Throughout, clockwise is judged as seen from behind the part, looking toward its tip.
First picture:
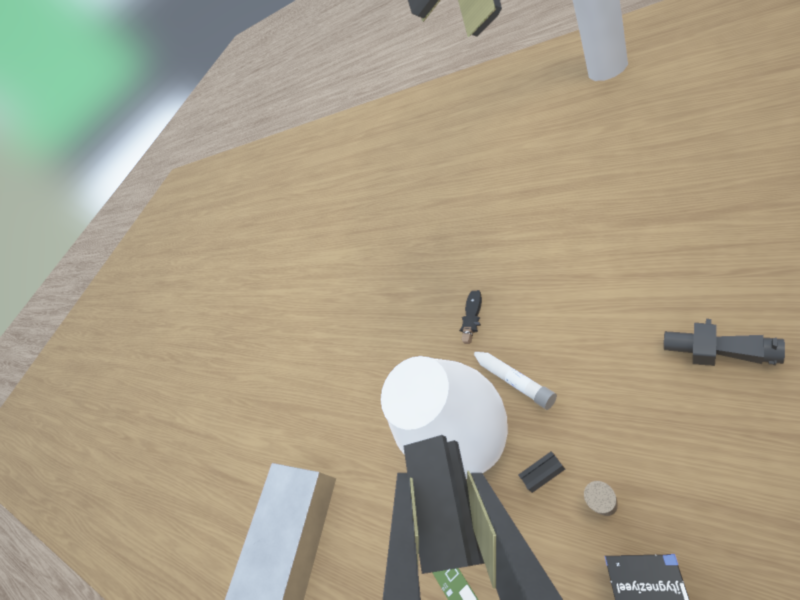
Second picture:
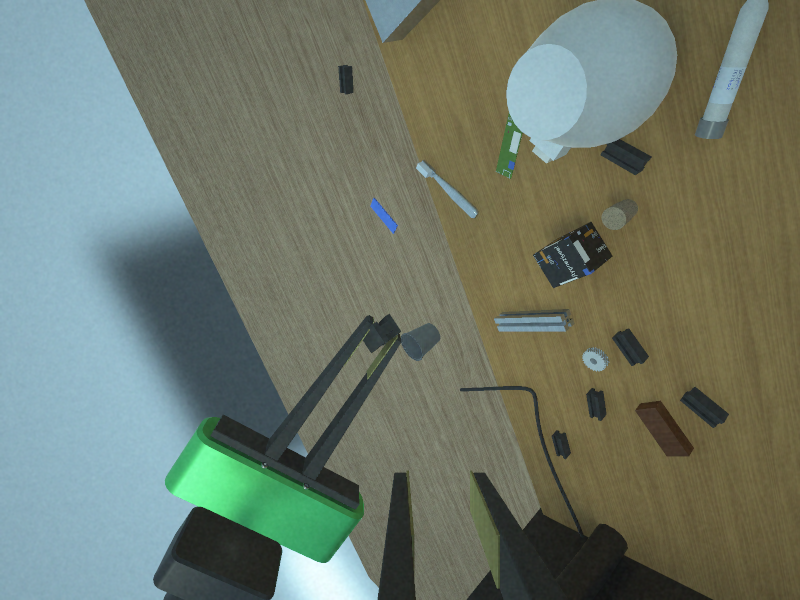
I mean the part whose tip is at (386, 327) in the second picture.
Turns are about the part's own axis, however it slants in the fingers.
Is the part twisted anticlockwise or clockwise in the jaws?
Anticlockwise
